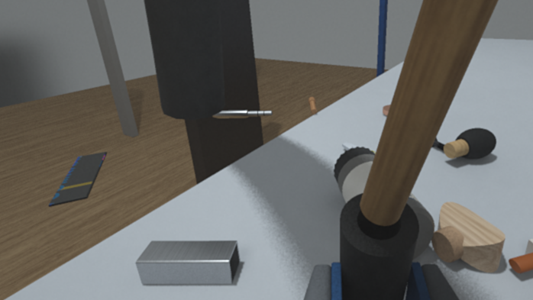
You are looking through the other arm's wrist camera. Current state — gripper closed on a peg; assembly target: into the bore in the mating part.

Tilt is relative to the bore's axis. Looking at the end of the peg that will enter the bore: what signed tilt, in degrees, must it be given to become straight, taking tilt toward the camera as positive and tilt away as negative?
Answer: 1.5°
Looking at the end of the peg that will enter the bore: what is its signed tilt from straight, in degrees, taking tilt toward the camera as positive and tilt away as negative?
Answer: -1.5°
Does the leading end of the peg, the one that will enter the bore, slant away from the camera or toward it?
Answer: away
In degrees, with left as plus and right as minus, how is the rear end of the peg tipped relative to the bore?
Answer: -9.4°
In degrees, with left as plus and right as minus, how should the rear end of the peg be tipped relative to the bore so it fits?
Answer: +9.4°
